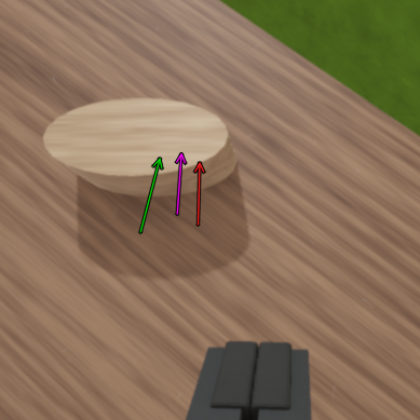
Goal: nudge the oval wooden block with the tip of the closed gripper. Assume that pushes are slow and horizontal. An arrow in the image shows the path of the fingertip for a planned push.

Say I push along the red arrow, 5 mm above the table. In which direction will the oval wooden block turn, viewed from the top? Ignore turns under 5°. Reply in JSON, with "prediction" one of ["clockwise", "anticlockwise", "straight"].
{"prediction": "anticlockwise"}
